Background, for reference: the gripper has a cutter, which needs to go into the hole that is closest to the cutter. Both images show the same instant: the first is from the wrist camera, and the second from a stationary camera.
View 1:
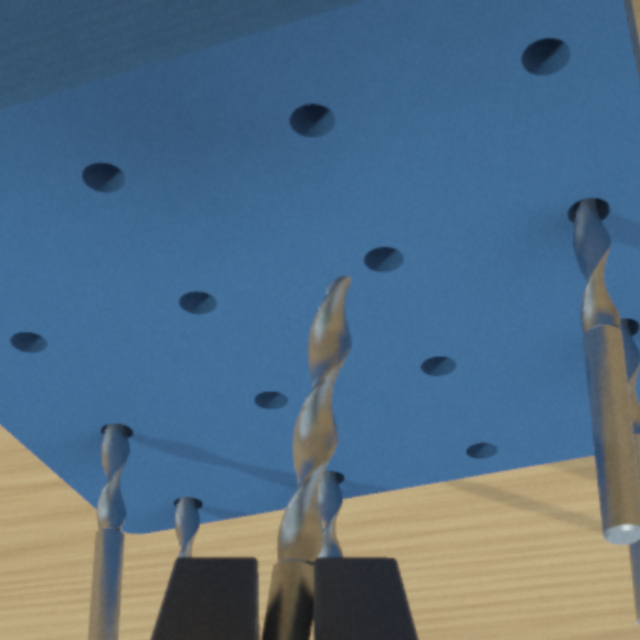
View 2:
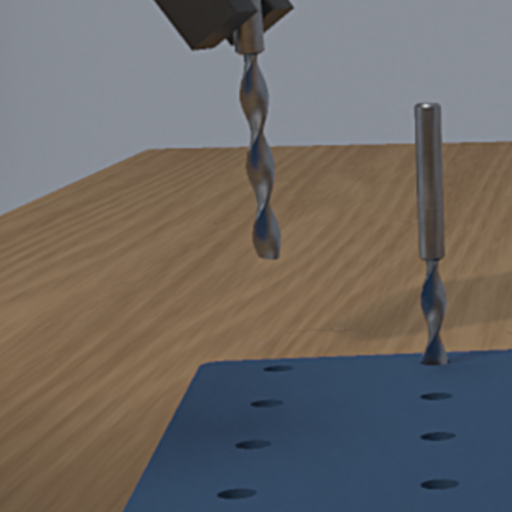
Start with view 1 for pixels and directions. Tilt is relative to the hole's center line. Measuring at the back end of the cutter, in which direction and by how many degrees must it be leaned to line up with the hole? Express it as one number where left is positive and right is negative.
-8°
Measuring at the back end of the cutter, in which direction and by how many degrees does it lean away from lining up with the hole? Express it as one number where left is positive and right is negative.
+8°
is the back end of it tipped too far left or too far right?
left
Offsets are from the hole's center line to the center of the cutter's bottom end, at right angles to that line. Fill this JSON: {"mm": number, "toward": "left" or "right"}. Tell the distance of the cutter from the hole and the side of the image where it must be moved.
{"mm": 2.7, "toward": "left"}
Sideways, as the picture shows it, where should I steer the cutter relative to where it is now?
Further left
